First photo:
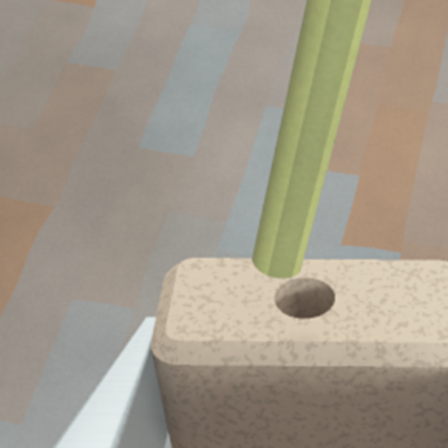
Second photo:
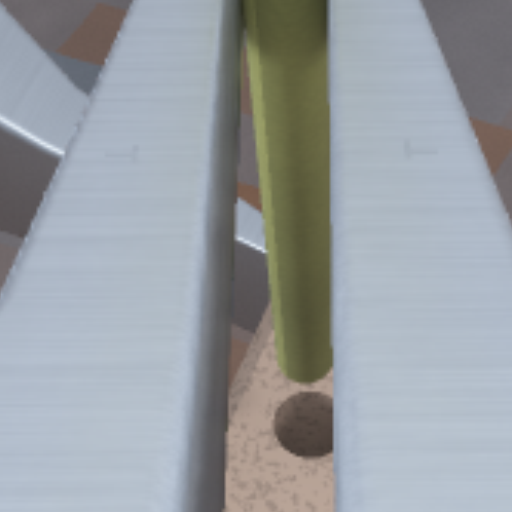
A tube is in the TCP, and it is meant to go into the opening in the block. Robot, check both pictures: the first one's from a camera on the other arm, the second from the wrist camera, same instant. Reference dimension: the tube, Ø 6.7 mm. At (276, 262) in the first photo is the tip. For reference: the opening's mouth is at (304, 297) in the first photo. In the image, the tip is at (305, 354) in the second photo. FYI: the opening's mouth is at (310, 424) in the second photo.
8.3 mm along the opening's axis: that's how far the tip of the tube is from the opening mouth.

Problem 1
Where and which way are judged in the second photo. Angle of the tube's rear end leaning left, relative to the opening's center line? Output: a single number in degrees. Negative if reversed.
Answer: 2
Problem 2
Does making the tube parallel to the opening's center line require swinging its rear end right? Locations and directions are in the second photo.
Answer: Yes
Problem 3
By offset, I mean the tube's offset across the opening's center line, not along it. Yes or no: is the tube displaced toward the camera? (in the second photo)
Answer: No
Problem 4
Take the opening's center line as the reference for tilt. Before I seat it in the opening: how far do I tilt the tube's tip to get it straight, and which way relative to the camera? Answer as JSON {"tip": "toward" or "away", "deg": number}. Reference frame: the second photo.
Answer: {"tip": "toward", "deg": 13}
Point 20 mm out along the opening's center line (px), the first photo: (301, 179)
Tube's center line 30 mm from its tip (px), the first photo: (326, 52)
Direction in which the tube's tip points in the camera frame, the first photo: [-0.24, 0.70, 0.67]
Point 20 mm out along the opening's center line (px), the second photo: (315, 327)
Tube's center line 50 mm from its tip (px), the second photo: (294, 167)
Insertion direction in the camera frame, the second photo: [-0.02, 0.72, 0.70]
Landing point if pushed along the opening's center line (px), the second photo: (303, 393)
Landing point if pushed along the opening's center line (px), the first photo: (279, 307)
